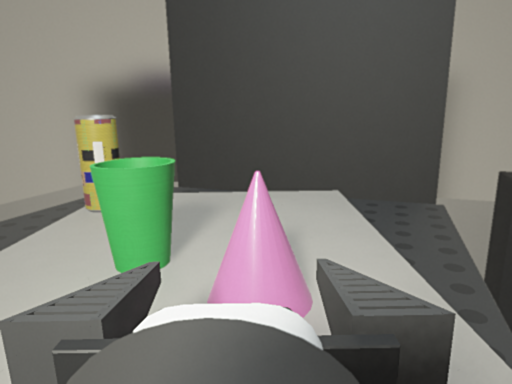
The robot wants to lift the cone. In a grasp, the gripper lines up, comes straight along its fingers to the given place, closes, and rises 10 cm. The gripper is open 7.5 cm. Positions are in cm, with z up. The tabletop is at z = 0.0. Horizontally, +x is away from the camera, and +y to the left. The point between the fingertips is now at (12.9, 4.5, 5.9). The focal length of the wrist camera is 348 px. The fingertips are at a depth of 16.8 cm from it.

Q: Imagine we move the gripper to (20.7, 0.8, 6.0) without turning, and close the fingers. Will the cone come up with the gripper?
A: No

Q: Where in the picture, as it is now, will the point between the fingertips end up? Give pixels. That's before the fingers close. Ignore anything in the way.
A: (296, 219)

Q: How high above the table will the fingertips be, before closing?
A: 6.0 cm
